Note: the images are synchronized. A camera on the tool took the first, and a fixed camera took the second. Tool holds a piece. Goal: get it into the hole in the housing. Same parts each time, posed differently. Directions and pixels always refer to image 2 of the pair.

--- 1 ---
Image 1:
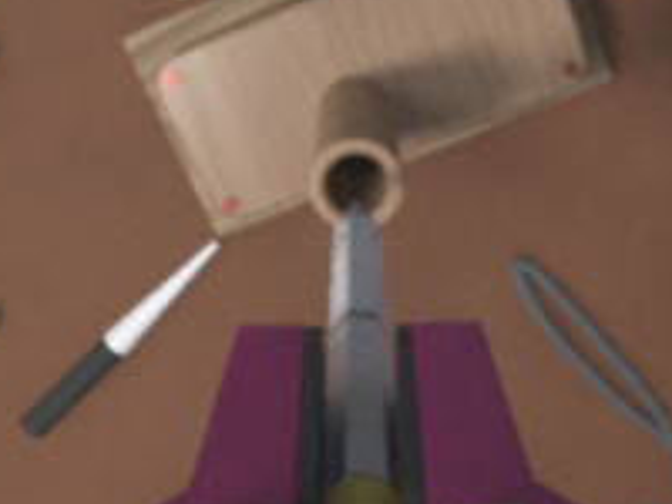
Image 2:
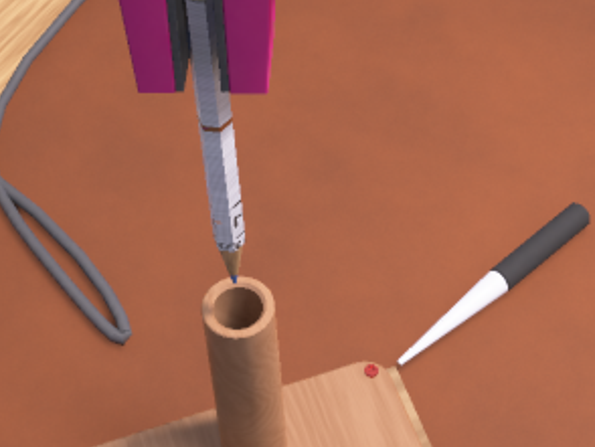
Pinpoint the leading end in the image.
[234, 282]
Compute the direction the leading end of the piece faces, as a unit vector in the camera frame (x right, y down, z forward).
[0.06, 0.72, 0.69]
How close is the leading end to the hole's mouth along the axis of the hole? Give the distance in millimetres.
11 mm

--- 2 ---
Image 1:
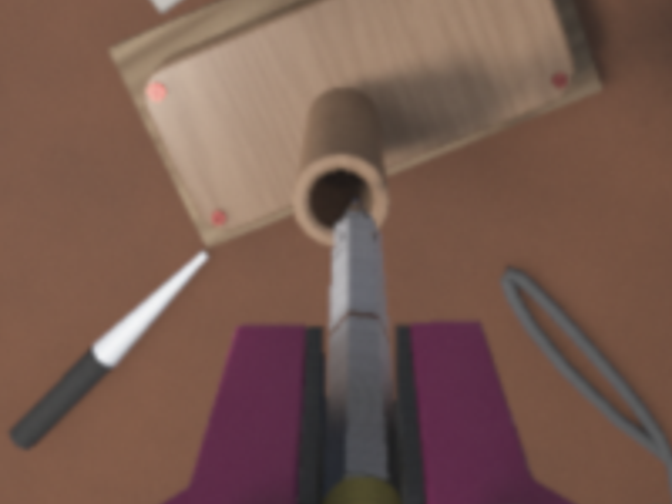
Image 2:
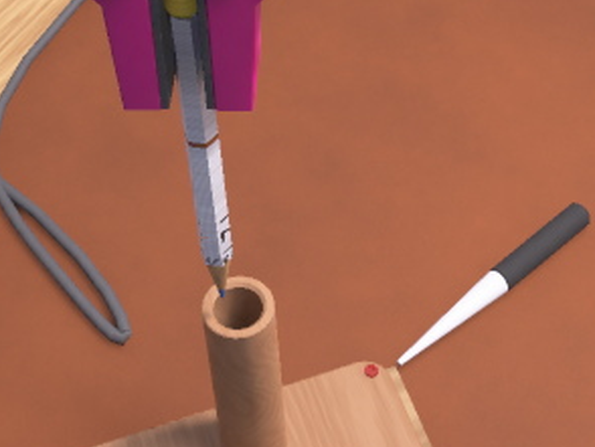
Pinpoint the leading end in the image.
[222, 297]
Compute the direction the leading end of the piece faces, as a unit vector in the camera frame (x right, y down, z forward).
[0.06, 0.72, 0.69]
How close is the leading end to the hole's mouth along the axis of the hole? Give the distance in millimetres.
8 mm

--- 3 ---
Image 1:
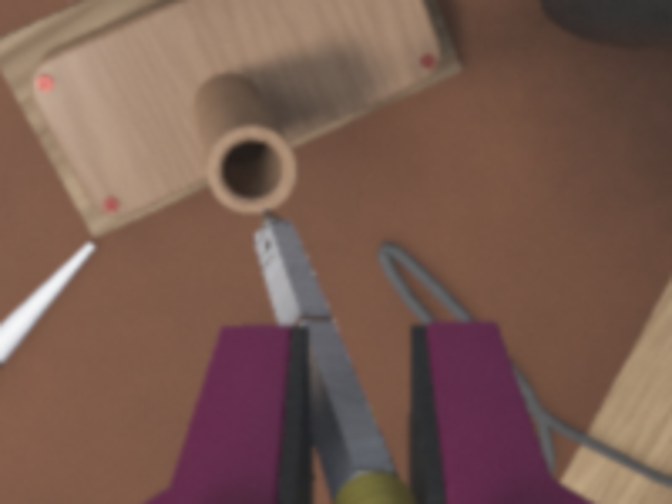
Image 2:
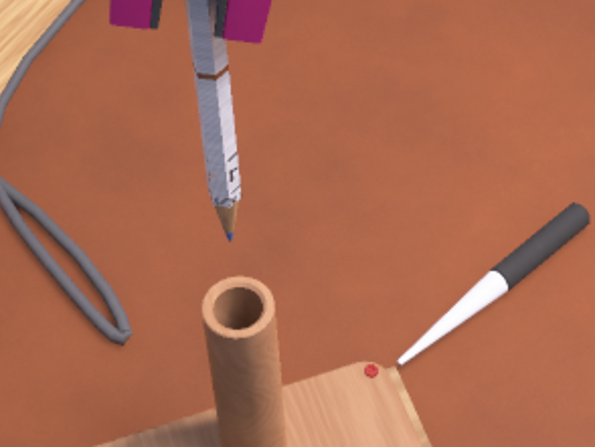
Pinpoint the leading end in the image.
[230, 240]
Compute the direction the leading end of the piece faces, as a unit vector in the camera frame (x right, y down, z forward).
[0.06, 0.72, 0.69]
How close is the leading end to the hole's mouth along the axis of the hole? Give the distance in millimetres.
29 mm

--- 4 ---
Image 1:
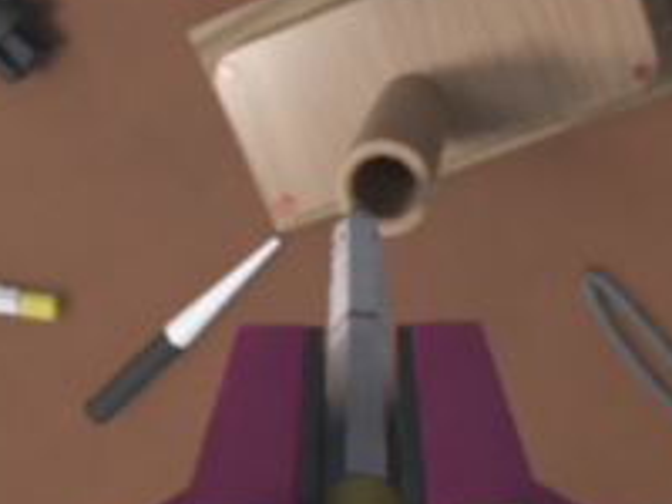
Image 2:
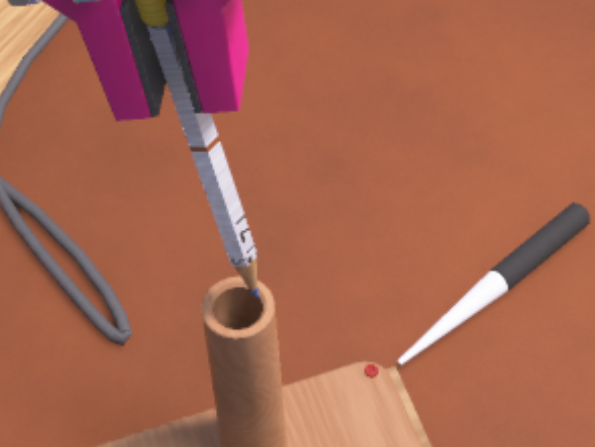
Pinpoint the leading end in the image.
[256, 296]
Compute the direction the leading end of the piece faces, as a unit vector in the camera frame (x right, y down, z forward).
[0.20, 0.71, 0.67]
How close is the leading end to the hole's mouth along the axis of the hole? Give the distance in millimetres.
2 mm

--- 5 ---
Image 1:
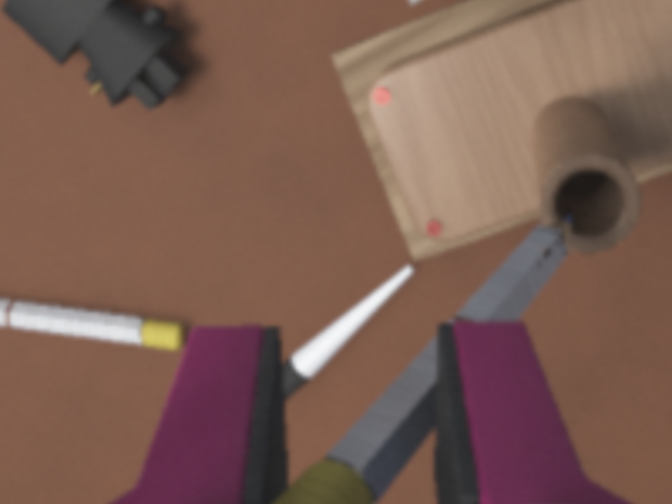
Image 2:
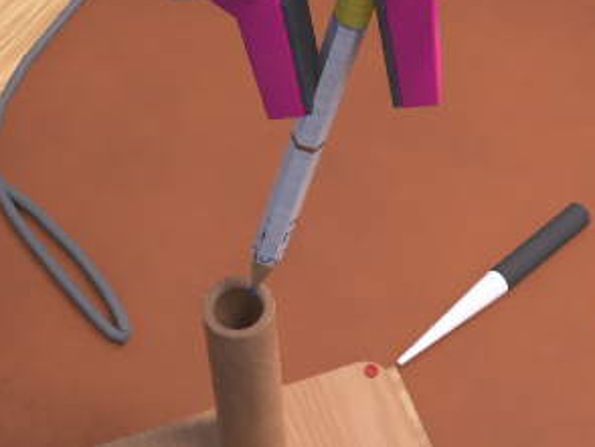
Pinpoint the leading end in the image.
[251, 295]
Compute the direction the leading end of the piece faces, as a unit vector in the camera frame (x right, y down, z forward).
[-0.20, 0.71, 0.68]
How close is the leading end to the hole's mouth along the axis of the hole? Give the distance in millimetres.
2 mm
